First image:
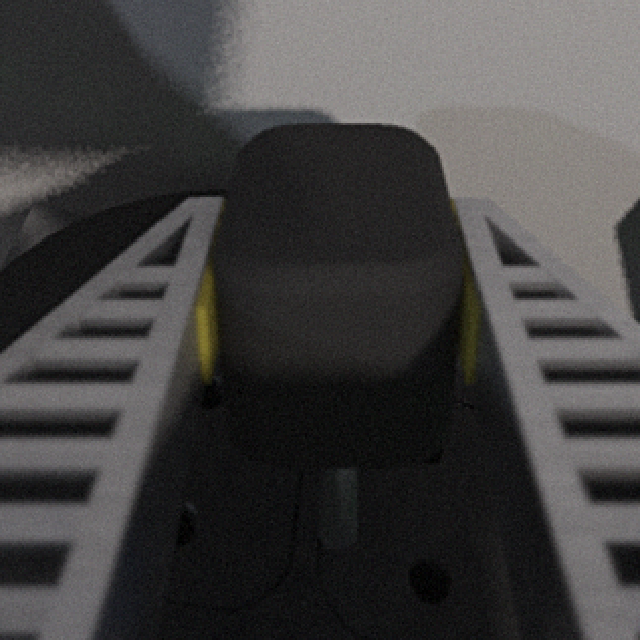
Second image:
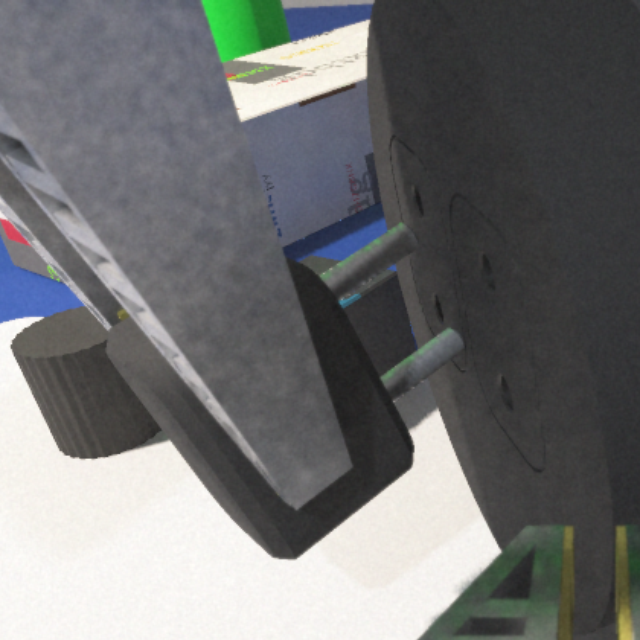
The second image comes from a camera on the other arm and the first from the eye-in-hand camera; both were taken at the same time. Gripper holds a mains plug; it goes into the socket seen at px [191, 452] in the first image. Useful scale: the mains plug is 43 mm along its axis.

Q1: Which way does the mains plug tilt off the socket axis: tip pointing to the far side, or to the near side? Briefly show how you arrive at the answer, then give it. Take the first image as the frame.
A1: If it were straight, the mains plug would be seen about 35° from end-on
It's seen about 44° from end-on
Its rear end leans 44 - 35 = 9° to the far side, so its tip points to the near side
Final answer: Near side

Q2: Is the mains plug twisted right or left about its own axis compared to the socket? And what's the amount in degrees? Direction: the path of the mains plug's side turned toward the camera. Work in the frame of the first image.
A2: 2° right

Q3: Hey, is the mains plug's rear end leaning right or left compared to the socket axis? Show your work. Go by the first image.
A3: Tip at (338, 476)
30 mm back along its center line: (338, 280)
If it were straight, that would be at (417, 330)
The difference has a component of 91.2 px left
At about 8.89 px/mm, that's 91.2 / 8.89 = 10.3 mm
Its rear end leans asin(10.3 / 30) = 20° that way, so its tip points right
Final answer: Left
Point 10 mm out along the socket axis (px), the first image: (207, 407)
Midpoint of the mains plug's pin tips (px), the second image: (435, 288)
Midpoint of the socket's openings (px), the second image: (496, 335)
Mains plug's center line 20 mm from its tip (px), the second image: (329, 362)
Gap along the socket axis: 2.9 mm
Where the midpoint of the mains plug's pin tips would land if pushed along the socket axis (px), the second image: (453, 283)
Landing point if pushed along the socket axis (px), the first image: (332, 488)
